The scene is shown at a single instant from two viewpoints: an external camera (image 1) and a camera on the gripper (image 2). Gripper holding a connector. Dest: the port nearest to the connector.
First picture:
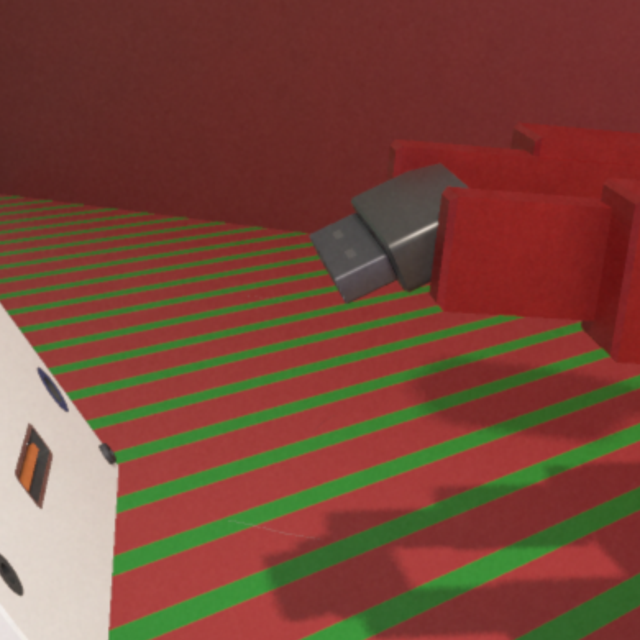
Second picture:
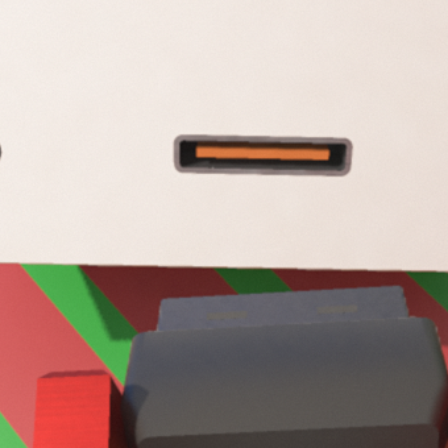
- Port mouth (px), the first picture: [34, 463]
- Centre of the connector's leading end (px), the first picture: [326, 268]
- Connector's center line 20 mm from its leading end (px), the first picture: [425, 220]
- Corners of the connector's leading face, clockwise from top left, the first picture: [308, 234], [334, 278], [346, 305], [319, 258]
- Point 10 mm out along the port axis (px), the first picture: [81, 433]
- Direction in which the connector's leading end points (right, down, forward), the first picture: [-0.90, 0.44, -0.03]
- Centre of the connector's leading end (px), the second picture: [281, 307]
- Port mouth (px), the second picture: [262, 155]
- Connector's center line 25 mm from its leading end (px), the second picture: [287, 437]
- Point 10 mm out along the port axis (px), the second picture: [263, 173]
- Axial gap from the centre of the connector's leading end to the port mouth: 63.5 mm
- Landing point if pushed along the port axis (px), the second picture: [269, 151]
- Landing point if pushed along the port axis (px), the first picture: [32, 458]
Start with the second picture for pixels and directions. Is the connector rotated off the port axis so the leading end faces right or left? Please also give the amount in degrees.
Right, 1°
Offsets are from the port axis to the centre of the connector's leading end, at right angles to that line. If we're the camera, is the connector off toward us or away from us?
toward us
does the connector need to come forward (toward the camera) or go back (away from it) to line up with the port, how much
back, 0.6 mm
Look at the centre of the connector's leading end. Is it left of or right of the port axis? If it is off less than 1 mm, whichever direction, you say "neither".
Right
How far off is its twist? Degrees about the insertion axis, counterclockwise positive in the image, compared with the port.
+5
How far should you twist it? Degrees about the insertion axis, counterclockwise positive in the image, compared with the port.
-5
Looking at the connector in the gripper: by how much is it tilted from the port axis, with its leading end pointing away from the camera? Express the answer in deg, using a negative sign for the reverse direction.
-7
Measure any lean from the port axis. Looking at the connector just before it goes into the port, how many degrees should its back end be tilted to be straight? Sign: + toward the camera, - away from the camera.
+7°
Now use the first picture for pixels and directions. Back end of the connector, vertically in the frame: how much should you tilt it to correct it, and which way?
7°, up
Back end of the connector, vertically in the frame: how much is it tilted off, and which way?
7°, down
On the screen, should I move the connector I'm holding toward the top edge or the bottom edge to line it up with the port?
bottom
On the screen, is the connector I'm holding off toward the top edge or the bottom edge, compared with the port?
top
